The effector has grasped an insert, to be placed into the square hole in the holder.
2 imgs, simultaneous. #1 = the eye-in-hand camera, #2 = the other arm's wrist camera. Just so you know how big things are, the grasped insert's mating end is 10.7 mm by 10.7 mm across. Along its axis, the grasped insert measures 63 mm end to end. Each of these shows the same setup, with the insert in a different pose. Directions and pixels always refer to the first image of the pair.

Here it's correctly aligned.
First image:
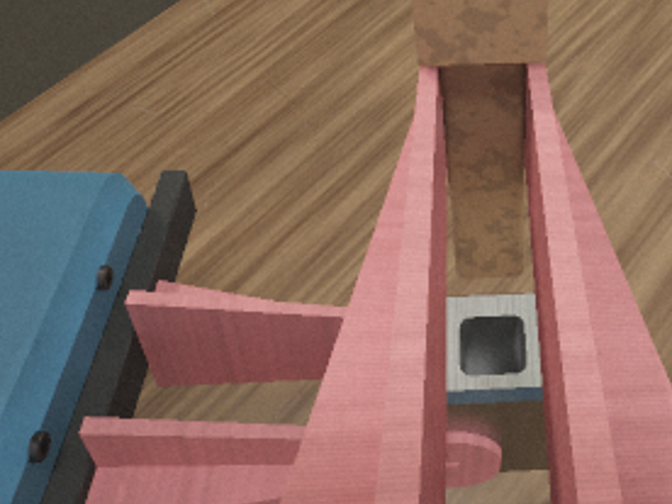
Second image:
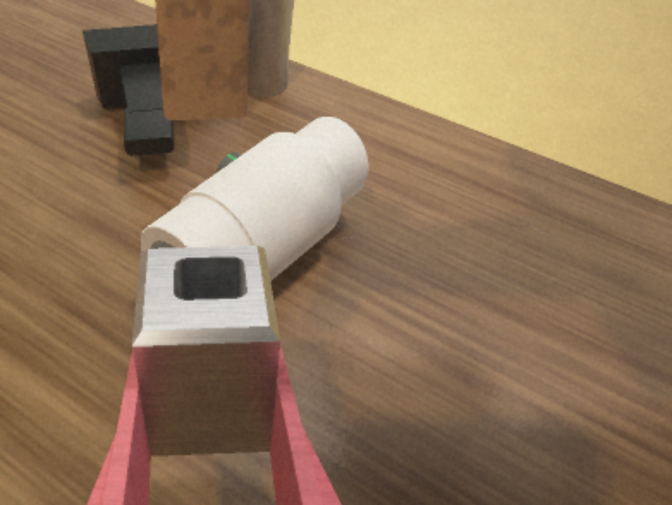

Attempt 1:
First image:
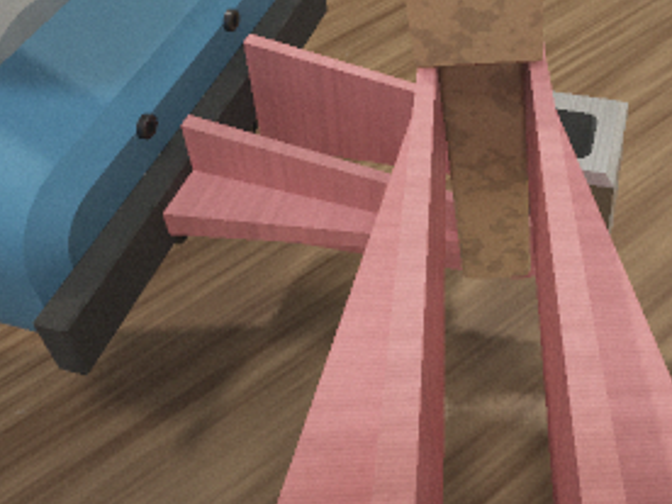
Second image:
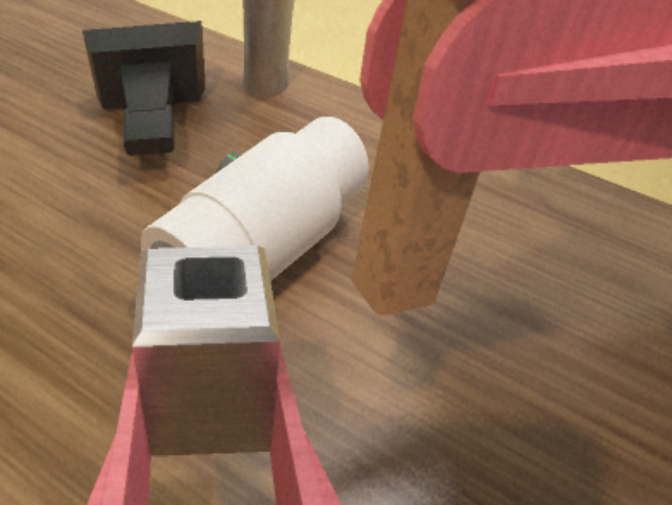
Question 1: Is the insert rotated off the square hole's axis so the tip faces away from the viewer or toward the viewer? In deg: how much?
toward, 0.4°

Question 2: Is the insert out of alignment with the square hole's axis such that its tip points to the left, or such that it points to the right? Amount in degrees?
right, 1.7°
